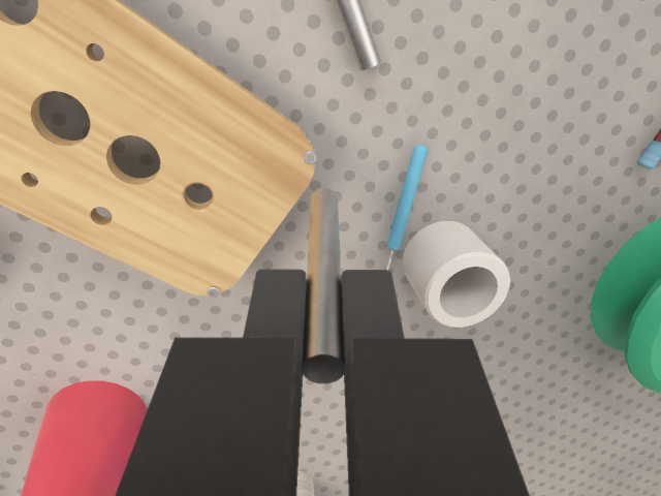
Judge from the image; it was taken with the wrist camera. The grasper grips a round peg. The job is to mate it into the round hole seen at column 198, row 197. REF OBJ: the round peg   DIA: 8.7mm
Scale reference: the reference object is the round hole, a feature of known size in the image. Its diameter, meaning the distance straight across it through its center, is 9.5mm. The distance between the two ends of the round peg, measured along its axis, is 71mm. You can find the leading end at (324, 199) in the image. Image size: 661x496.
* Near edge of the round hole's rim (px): (196, 184)
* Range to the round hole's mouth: 16.1 cm

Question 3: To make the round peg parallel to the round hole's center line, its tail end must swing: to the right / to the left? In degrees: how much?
9° right

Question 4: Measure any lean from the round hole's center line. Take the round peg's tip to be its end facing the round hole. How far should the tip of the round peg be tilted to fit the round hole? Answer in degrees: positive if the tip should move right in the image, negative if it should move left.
-9°
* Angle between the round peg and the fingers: 0°
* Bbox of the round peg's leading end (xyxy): [311, 187, 337, 211]
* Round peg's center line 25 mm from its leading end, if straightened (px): (338, 233)
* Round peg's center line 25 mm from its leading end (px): (324, 242)
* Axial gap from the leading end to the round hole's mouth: 11 mm
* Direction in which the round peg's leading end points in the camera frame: [0.00, -0.55, 0.83]

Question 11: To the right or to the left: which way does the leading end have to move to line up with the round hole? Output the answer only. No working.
Left

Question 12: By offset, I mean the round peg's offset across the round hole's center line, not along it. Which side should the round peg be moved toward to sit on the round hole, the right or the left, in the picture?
left

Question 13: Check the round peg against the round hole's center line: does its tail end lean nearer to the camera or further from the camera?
Further

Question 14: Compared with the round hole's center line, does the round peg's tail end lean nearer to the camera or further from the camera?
Further
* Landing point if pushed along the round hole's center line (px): (319, 187)
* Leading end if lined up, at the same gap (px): (195, 210)
